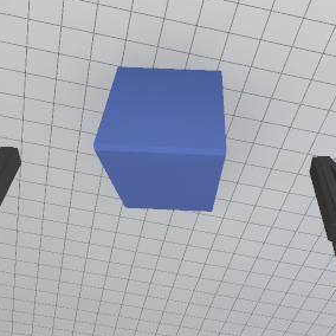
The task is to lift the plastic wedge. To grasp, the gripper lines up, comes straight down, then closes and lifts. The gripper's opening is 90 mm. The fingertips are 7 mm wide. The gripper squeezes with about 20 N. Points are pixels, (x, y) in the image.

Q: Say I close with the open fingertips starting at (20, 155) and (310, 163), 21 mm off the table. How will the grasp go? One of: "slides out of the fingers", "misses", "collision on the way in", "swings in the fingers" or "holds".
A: holds
